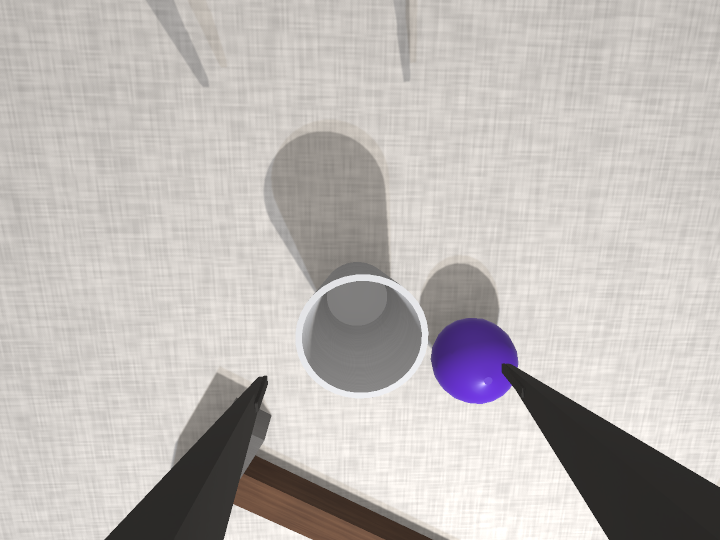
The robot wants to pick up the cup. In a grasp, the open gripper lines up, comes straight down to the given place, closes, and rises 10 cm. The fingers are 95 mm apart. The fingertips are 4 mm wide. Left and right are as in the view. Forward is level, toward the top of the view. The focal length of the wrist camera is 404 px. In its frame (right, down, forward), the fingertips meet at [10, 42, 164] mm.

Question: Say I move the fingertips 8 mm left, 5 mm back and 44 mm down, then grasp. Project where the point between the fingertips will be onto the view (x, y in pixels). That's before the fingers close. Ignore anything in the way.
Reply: [361, 341]

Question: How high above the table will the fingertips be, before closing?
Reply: 84 mm

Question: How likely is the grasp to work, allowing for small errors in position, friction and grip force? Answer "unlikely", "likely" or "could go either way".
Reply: unlikely

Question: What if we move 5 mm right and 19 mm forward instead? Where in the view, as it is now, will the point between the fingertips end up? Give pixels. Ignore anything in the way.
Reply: [398, 330]

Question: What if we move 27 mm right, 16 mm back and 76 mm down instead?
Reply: [415, 335]

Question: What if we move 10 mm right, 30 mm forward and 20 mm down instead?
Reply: [405, 287]

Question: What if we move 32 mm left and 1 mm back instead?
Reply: [305, 378]
